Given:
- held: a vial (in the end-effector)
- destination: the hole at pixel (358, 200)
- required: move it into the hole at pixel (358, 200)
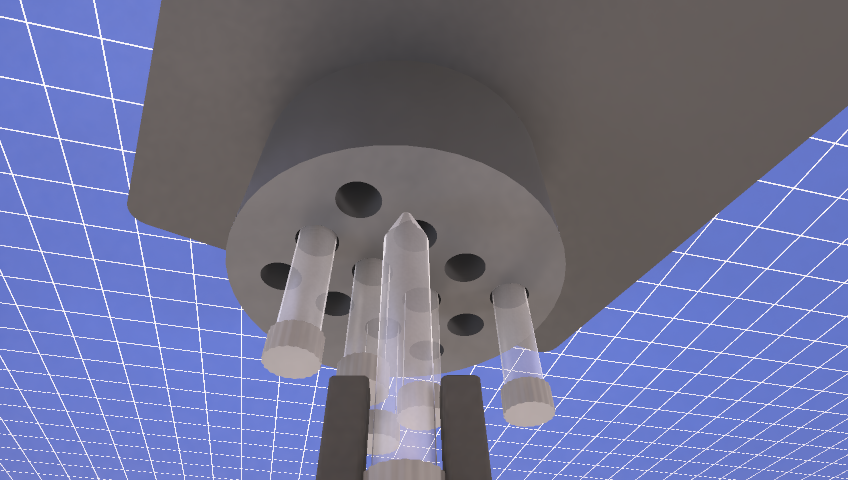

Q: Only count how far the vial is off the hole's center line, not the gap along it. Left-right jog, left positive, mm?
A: 14.4 mm

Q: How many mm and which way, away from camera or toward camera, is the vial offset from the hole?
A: 2.0 mm toward the camera.
